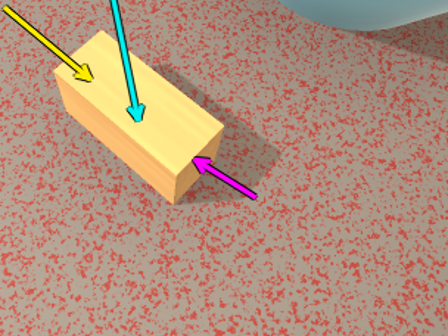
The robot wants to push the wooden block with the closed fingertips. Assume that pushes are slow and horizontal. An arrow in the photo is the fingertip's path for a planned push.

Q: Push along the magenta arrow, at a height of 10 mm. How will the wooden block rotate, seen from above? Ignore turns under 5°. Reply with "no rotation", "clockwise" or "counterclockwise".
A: no rotation
